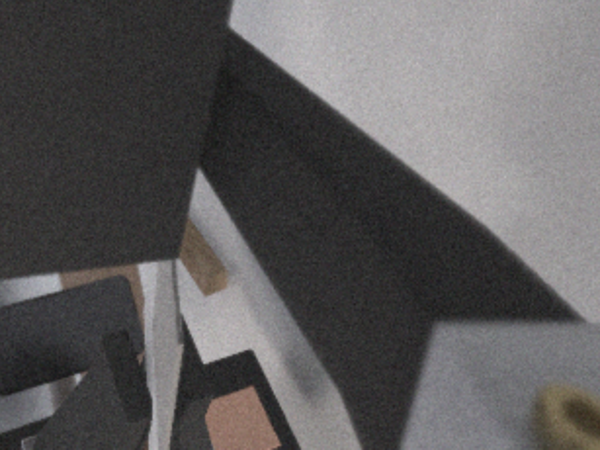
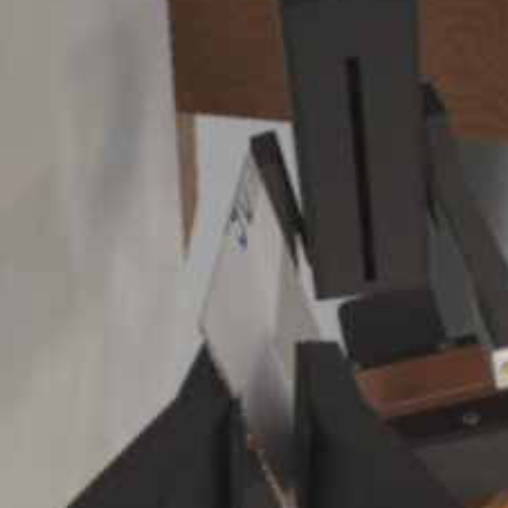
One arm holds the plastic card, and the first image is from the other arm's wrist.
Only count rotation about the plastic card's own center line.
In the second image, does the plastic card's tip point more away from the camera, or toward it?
away
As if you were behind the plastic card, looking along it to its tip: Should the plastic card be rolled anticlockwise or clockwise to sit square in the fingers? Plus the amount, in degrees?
21 deg clockwise
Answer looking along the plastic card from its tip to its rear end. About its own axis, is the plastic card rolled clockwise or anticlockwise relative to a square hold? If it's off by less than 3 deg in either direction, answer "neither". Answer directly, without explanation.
clockwise
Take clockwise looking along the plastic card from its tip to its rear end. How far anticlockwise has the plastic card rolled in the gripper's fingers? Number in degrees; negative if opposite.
-21
